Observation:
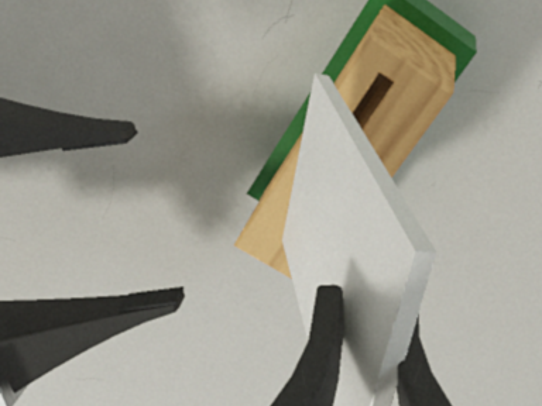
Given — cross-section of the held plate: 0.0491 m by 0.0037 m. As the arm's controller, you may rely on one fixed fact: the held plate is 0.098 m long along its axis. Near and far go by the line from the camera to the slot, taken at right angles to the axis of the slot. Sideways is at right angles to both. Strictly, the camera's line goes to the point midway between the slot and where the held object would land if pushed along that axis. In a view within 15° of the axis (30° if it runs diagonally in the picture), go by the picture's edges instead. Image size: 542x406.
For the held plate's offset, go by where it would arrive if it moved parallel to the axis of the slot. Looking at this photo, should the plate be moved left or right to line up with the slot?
It should be moved right.

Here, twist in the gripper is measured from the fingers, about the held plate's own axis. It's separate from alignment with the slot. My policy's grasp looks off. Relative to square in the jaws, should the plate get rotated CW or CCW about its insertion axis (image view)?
CCW

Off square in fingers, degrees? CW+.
+16°

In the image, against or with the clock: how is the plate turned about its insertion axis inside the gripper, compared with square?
with the clock

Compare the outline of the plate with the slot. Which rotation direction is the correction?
Clockwise

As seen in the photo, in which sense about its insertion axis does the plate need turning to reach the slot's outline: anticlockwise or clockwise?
clockwise

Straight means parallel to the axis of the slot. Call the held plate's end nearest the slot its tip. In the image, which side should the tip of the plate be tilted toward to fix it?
Right

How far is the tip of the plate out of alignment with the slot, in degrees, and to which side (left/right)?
17 degrees, left
